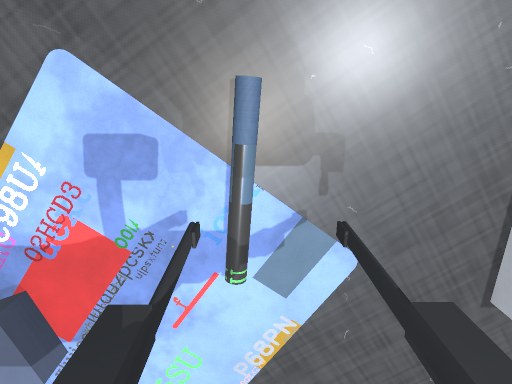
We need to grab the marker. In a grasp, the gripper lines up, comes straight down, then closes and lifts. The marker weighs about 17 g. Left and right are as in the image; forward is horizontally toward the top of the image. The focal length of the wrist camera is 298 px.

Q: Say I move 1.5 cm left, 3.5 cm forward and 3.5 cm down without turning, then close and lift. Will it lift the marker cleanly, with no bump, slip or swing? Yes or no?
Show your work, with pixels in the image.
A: Open fingertips: (183, 157) and (303, 157)
Their height above the table: 0.7 cm
Way in: clear.
The fingers overlap it by 0.9 cm from their tips.
Width at the pads: 1.6 cm
Once gripped, the pads press on it head-on.
Weight: about 17 g
Center of mass: (241, 187), 2.0 cm horizontally from the middle of where it's gripped
The pads can hold that.
Answer: Yes
